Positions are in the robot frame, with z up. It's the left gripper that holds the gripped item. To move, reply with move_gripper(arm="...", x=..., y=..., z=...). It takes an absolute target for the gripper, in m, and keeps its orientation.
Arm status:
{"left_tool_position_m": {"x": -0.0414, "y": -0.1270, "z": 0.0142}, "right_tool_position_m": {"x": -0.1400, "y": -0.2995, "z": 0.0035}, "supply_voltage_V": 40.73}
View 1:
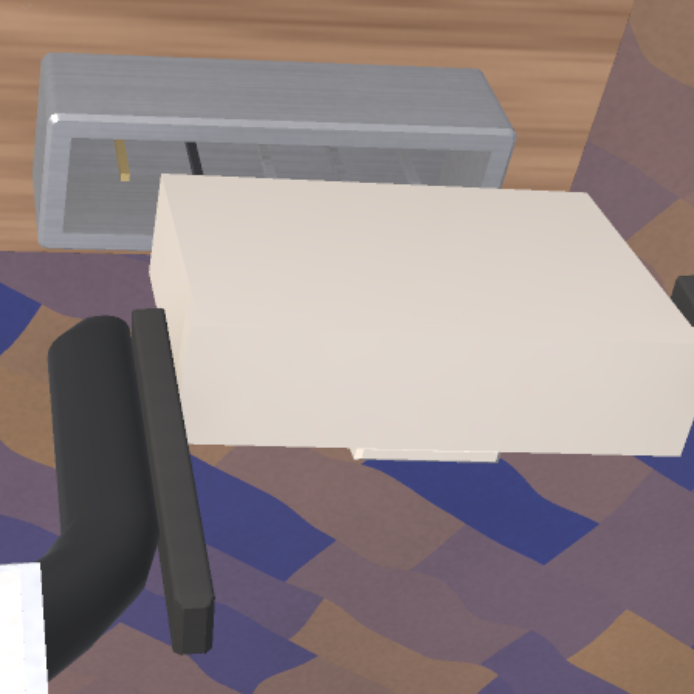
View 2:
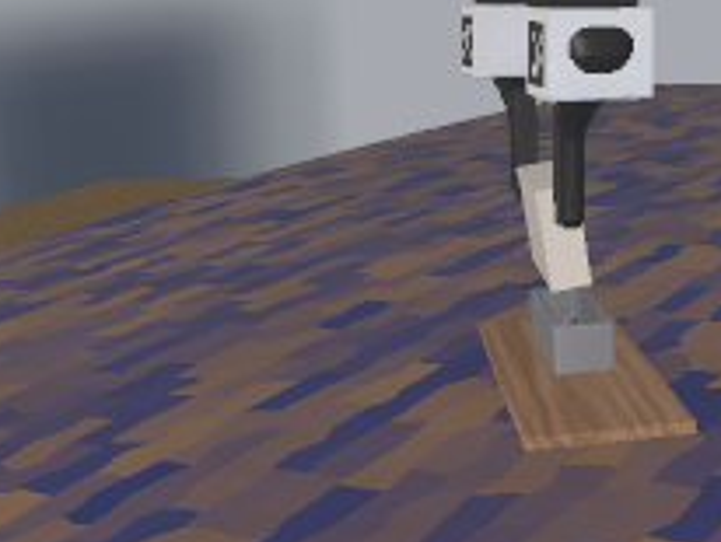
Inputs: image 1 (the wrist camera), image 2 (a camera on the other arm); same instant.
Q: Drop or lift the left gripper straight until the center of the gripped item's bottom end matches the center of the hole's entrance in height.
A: move_gripper(arm="left", x=-0.0414, y=-0.1270, z=0.0082)
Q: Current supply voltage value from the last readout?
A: 40.73 V
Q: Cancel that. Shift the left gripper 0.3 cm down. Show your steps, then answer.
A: Now at {"x": -0.0414, "y": -0.1270, "z": 0.0142}
Move by {"x": 0.0000, "y": 0.0000, "z": -0.0030}
x: -0.0414 + 0.0000 = -0.0414
y: -0.1270 + 0.0000 = -0.1270
z: 0.0142 - 0.0030 = 0.0112
=> move_gripper(arm="left", x=-0.0414, y=-0.1270, z=0.0112)
